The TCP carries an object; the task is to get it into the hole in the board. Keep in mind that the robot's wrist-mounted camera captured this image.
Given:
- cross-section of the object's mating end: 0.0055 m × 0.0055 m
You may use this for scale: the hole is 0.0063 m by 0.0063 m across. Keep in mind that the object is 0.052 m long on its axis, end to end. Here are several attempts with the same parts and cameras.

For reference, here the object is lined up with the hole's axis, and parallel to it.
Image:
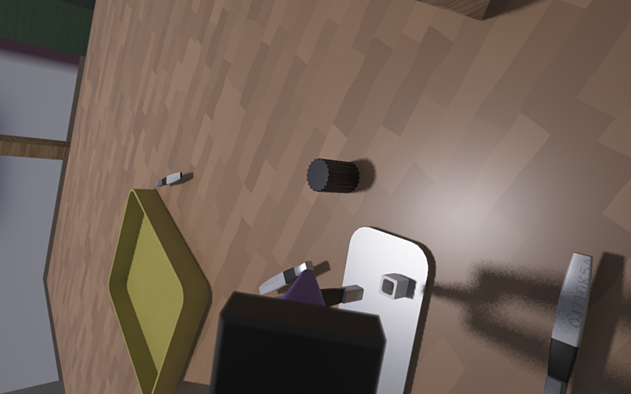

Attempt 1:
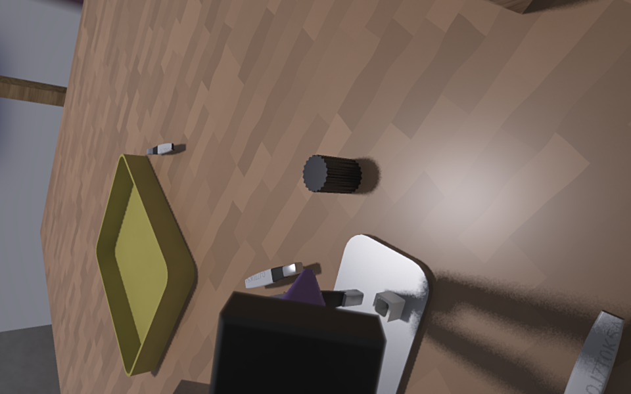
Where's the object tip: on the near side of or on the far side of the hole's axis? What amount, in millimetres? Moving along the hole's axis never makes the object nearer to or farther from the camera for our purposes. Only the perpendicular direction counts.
far side, 8 mm

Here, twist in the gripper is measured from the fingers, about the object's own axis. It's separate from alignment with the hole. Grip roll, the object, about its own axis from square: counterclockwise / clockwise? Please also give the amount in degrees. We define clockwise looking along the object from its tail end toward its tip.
0°

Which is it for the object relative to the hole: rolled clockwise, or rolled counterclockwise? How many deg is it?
counterclockwise, 7°

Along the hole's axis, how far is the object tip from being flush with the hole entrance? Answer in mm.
4 mm

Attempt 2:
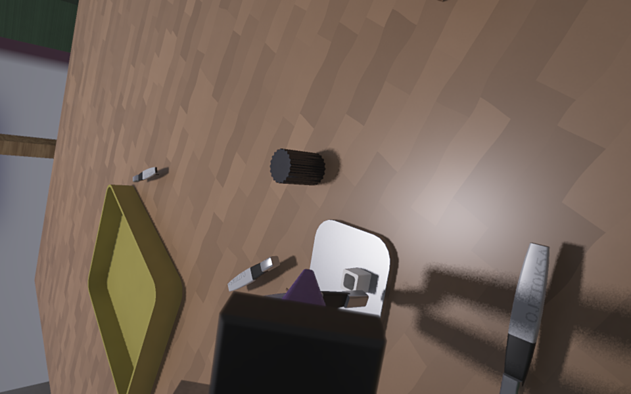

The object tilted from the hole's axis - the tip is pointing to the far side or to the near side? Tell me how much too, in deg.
near side, 5°

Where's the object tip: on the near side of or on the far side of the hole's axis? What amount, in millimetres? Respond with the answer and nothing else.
near side, 7 mm

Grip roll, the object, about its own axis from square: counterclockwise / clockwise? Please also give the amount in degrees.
clockwise, 8°

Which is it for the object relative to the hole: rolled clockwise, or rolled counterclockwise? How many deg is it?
clockwise, 8°

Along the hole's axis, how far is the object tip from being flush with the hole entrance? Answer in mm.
1 mm

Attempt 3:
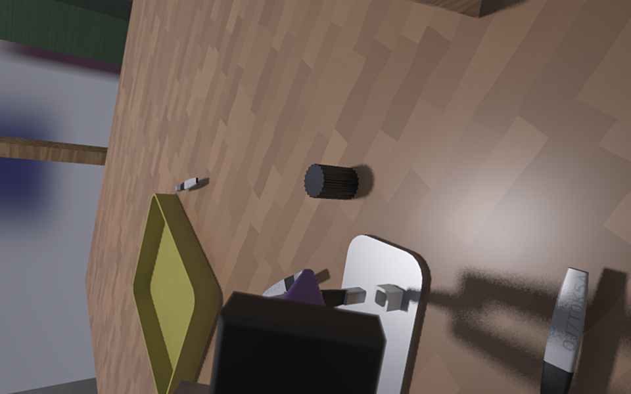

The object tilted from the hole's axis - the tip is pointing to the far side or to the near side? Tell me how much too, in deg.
far side, 2°

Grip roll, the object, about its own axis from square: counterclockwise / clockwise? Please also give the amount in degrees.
0°

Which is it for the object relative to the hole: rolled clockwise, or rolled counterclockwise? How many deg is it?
0°

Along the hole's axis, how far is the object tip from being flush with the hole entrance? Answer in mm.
11 mm

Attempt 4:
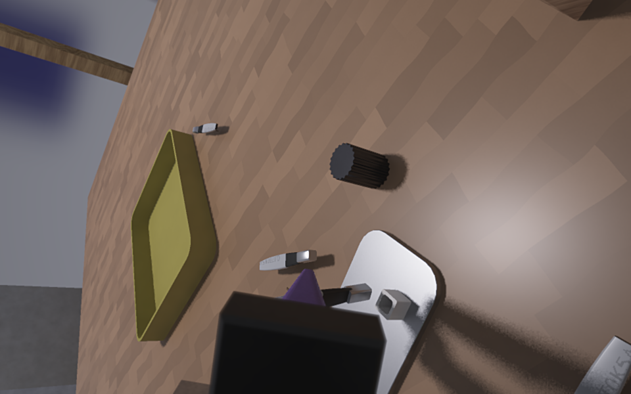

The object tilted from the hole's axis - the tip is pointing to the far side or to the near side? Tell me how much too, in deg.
near side, 7°

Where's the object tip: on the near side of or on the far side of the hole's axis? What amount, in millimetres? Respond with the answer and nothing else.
far side, 7 mm

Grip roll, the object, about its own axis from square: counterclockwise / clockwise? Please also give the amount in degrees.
clockwise, 12°

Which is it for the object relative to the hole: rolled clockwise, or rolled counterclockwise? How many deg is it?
0°

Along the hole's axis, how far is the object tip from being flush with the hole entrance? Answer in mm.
3 mm

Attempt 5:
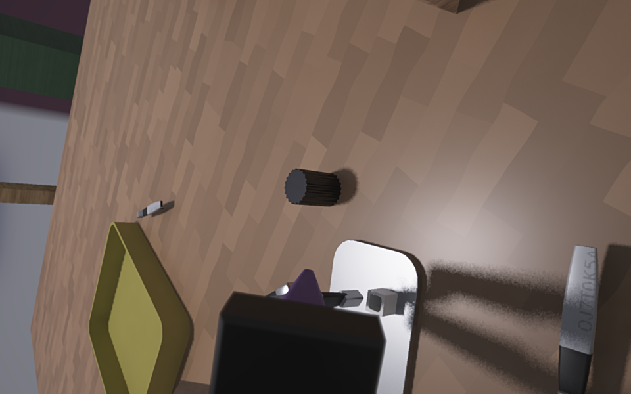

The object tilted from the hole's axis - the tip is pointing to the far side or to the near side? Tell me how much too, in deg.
far side, 1°

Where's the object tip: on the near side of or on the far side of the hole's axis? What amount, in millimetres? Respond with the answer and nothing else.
far side, 8 mm

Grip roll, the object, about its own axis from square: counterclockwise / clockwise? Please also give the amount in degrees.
clockwise, 23°

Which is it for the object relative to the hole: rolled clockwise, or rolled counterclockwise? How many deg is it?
clockwise, 28°

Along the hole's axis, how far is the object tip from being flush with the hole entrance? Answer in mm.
1 mm

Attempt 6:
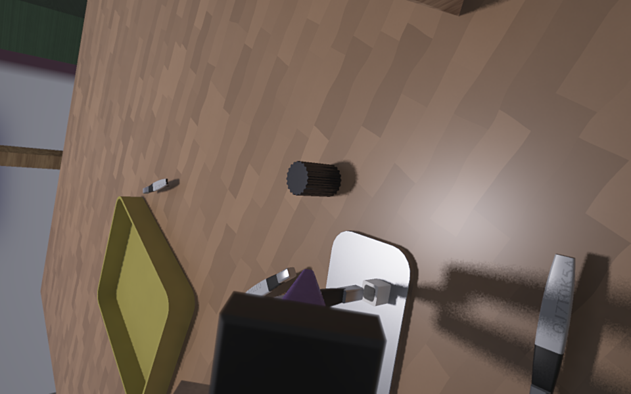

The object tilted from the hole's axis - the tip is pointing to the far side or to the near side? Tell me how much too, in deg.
0°

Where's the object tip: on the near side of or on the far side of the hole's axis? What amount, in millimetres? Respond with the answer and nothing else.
near side, 1 mm

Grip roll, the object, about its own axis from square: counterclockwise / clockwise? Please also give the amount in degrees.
counterclockwise, 4°

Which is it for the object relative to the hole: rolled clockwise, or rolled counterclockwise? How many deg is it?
counterclockwise, 2°

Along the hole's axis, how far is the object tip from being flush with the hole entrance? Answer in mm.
8 mm

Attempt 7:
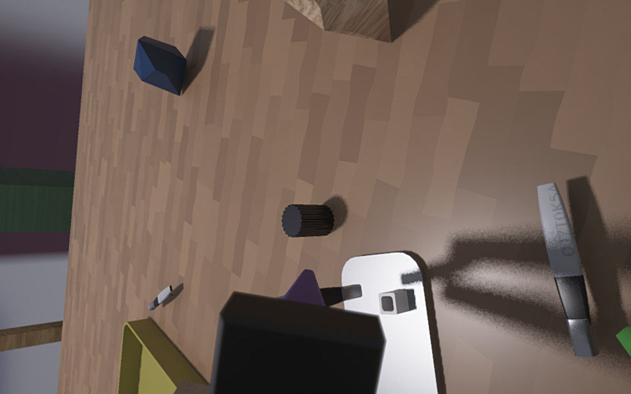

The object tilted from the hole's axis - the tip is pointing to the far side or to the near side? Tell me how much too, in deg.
far side, 2°

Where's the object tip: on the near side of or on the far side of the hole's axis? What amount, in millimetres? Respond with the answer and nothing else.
far side, 5 mm

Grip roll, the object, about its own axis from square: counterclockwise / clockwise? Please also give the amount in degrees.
counterclockwise, 23°

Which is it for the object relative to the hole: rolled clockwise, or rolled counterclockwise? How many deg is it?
counterclockwise, 1°

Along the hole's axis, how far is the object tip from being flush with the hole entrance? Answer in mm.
11 mm
